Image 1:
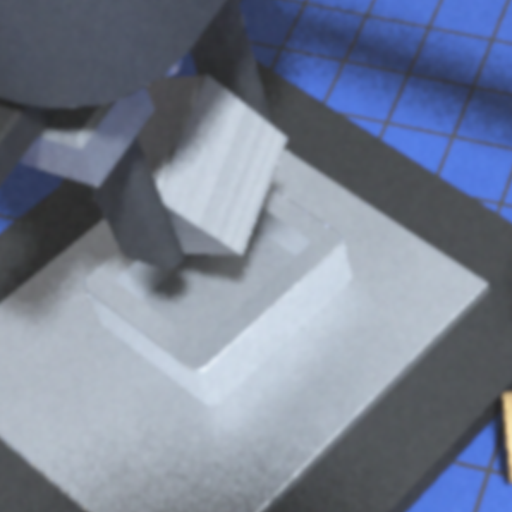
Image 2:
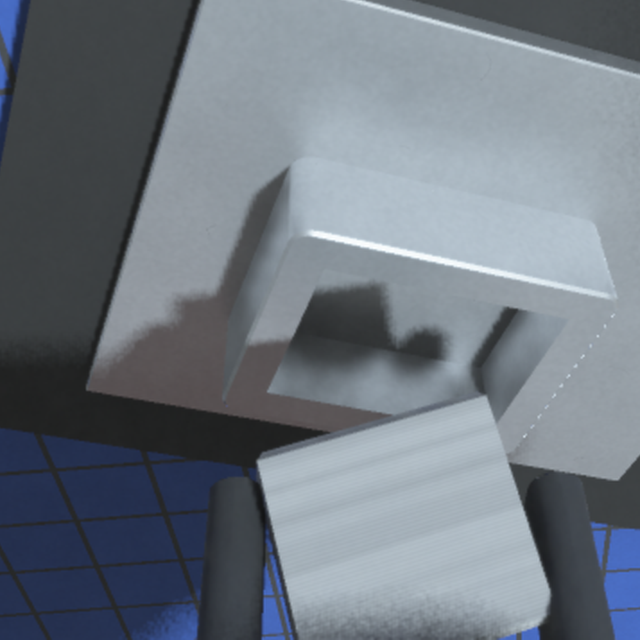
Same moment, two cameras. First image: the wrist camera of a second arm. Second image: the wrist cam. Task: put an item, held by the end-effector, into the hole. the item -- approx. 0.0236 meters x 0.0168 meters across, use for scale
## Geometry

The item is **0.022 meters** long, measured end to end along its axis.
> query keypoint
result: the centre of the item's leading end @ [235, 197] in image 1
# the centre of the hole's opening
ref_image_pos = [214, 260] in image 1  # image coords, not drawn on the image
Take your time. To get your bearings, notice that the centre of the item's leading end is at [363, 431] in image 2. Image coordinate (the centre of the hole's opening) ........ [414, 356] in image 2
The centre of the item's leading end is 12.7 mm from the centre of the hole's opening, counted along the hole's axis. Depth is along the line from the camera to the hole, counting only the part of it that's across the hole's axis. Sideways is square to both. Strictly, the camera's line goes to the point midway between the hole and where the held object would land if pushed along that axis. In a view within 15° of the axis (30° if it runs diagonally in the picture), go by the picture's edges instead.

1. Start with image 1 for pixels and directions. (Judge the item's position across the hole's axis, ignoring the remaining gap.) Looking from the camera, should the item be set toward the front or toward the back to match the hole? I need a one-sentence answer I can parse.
It should be set toward the front.
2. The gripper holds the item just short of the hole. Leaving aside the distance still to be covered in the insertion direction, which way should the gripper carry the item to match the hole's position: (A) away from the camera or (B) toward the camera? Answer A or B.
B
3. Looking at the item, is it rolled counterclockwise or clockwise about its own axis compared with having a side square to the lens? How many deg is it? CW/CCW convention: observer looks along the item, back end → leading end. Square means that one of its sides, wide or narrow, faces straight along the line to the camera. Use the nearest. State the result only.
counterclockwise, 22.9°
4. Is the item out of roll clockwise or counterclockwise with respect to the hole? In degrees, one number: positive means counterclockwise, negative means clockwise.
17.8
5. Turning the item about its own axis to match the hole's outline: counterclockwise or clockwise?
clockwise
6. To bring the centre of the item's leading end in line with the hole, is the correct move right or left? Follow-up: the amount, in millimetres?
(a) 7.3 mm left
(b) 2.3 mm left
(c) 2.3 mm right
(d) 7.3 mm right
a
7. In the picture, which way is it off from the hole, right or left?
right
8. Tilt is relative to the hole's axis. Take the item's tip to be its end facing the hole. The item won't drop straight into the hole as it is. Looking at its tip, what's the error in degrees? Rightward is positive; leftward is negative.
+30.2°
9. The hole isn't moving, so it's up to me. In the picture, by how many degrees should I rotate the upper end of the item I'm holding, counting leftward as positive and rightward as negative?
-30.2°
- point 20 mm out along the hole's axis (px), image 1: [189, 192]
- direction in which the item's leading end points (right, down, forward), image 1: [0.51, 0.38, 0.77]
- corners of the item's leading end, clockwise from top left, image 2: [262, 452], [476, 391], [450, 414], [260, 468]
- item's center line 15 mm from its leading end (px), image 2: [405, 582]
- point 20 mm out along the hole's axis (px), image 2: [429, 515]
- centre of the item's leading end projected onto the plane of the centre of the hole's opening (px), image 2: [359, 336]
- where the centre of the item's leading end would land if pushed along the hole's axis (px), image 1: [249, 240]
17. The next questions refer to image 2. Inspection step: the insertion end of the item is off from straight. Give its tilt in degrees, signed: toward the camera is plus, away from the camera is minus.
28.8°
